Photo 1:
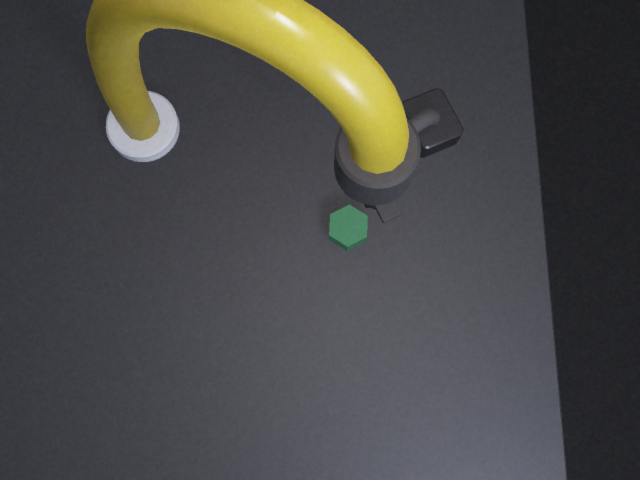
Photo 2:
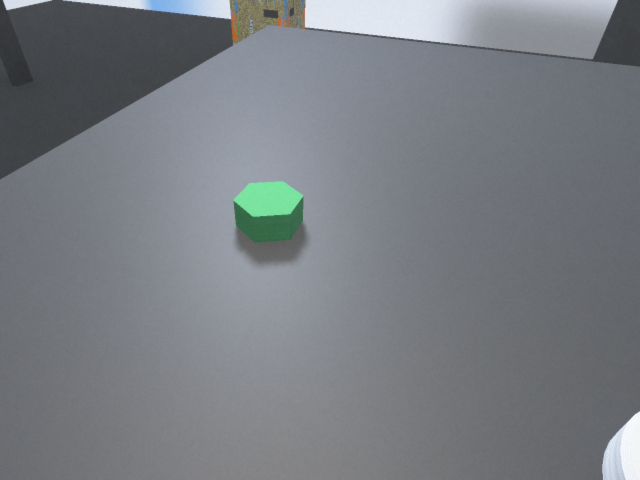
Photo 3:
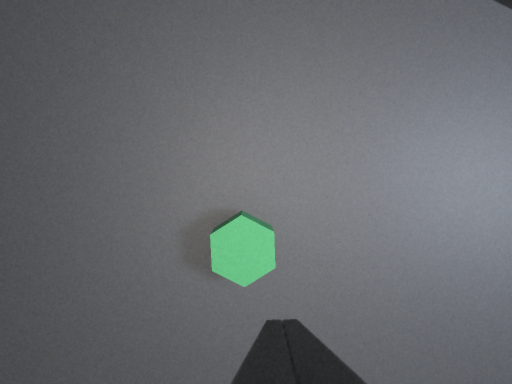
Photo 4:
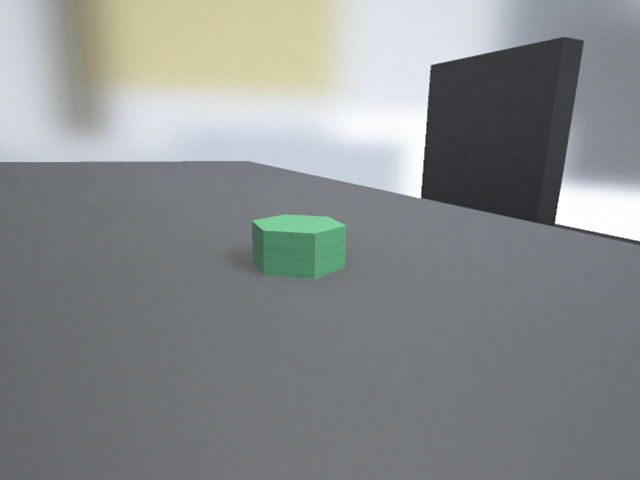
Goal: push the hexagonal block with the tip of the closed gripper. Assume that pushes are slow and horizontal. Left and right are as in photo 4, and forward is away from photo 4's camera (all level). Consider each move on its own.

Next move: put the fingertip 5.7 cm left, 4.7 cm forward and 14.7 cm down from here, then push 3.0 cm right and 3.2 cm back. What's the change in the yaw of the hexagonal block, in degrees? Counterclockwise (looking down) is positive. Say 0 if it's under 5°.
0

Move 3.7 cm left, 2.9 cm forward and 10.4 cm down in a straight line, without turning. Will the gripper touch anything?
No.

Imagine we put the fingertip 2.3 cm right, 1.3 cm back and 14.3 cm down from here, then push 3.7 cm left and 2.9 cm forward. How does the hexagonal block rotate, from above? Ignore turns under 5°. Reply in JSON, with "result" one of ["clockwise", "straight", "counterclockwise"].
{"result": "counterclockwise"}

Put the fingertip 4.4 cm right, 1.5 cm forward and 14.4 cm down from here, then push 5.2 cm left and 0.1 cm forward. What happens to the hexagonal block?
It slides, and turns counterclockwise by about 25° (seen from above).

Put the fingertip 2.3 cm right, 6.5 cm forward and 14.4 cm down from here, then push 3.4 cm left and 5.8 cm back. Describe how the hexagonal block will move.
It slides, and turns clockwise by about 10° (seen from above).

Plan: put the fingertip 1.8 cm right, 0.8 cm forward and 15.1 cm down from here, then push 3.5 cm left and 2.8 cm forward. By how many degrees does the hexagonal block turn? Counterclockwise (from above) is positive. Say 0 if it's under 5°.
22
